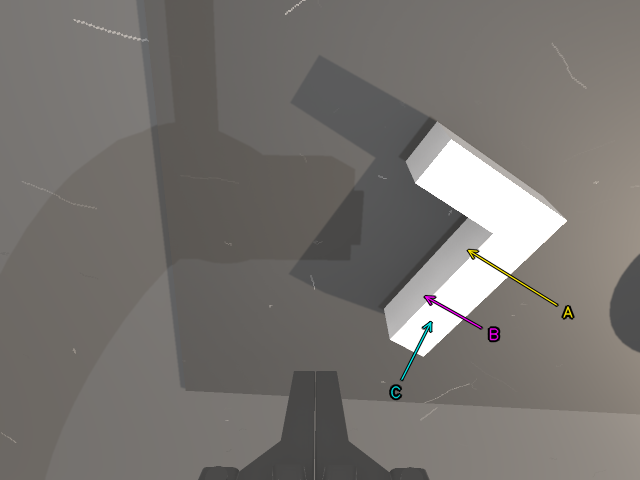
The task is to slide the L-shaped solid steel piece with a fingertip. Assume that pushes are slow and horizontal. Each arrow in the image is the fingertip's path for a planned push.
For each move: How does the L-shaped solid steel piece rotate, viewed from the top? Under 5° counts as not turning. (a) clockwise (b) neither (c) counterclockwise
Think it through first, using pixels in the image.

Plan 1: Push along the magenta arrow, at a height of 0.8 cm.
Center of mass: (464, 243)
Path: (481, 327) to (425, 296)
Looking along the push, its line passes 3.2 cm left of the center of mass.
Pushing on the left turns it clockwise.
Answer: a
